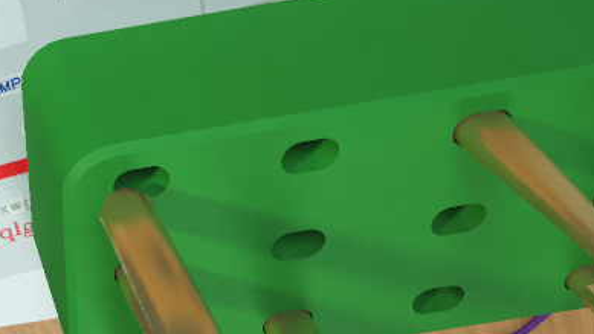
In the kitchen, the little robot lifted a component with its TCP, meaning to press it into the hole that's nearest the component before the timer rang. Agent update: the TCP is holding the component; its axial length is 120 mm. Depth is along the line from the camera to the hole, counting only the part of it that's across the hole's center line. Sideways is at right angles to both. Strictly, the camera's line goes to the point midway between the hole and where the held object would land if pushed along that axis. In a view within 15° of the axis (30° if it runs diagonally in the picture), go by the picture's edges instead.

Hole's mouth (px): (141, 184)
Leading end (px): (119, 197)
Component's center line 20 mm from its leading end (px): (150, 260)
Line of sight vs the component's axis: 41°
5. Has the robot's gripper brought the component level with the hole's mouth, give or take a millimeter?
Yes
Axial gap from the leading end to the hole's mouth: 0.0005 m
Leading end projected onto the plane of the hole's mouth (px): (118, 196)
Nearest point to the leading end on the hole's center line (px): (142, 185)
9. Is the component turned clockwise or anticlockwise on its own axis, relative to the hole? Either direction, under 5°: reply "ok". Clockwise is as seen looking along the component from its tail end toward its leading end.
Anticlockwise
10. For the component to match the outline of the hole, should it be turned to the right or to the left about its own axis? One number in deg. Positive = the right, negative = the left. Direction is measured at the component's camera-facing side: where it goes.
+15
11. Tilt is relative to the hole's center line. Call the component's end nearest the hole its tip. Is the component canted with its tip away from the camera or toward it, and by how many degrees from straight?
Tip toward the camera, 2°
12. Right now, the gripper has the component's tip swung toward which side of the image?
Left
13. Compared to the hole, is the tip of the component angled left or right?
Left.
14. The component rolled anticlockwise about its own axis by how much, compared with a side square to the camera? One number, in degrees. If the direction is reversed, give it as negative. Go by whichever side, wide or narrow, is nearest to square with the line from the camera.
-6
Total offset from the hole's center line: 0.0050 m
